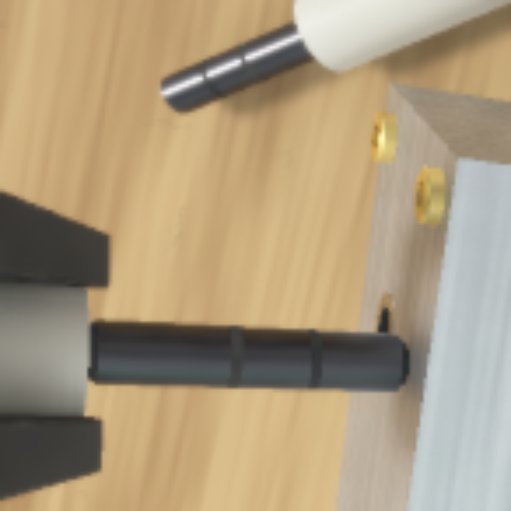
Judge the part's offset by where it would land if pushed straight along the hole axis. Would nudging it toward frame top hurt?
No
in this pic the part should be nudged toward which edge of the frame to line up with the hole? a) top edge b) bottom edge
a
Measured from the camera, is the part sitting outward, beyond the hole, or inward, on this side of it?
Inward
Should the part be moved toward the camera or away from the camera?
away from the camera
